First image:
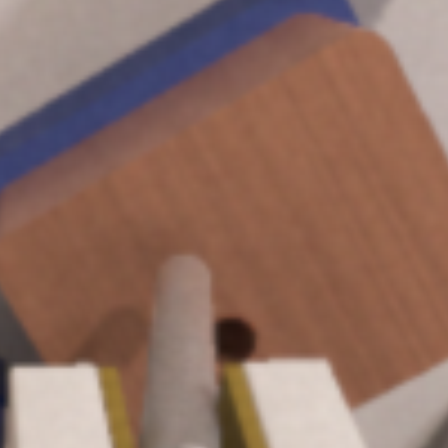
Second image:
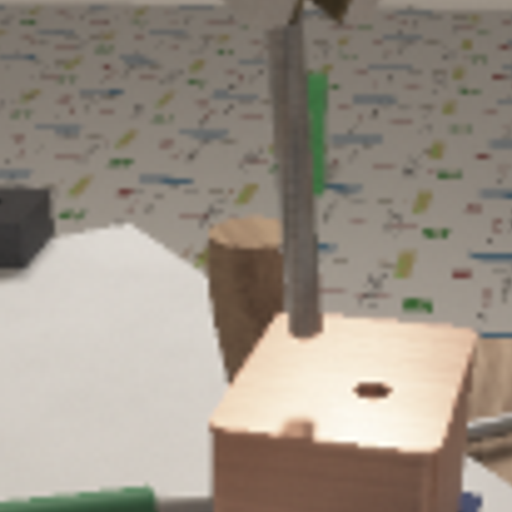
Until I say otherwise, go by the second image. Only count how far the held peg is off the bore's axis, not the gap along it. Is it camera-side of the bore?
No.
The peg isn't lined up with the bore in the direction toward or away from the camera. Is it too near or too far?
Too far
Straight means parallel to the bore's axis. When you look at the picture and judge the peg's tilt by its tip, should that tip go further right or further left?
The tip should go further left.
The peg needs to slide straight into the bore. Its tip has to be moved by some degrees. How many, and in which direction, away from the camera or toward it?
4 degrees, toward the camera.
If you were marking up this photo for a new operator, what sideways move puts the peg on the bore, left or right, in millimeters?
Right, 12.5 mm
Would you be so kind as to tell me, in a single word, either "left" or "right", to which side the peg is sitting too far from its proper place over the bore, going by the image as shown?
left
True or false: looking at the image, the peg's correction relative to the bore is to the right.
True
